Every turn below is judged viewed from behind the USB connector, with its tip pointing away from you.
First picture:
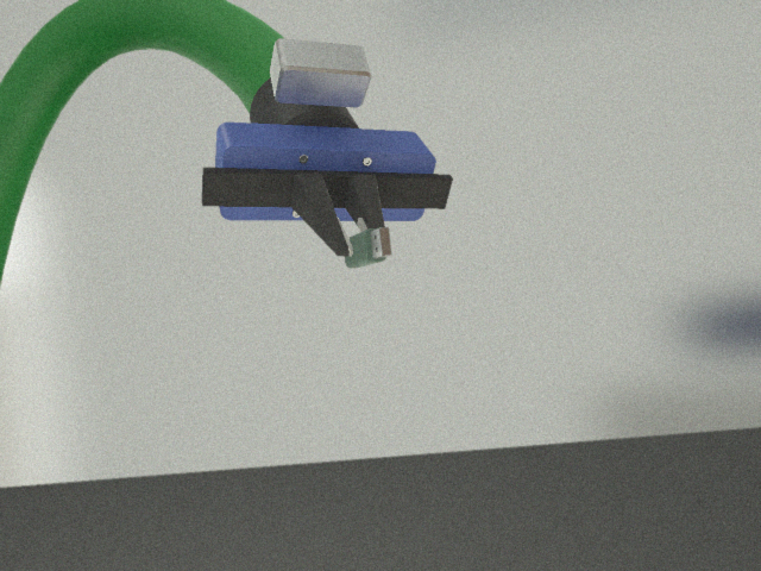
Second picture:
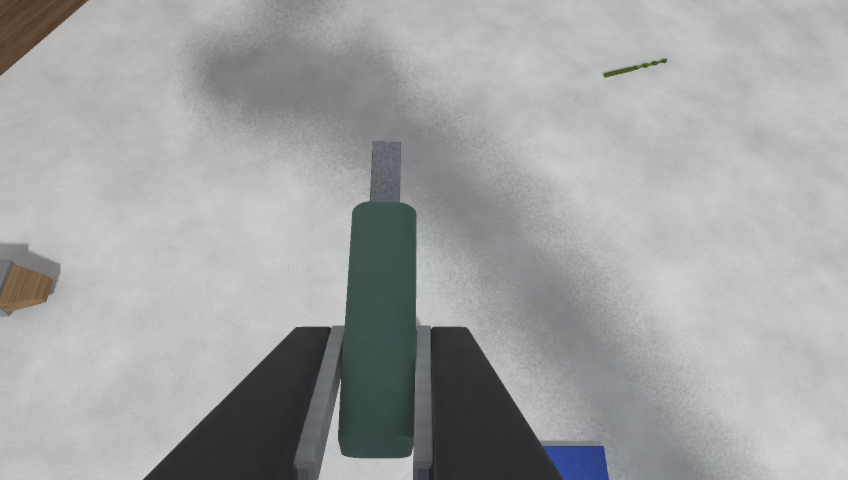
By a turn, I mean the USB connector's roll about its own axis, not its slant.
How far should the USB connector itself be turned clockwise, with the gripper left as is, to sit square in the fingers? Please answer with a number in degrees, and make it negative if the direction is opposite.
-4
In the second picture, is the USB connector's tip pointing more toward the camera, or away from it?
Away
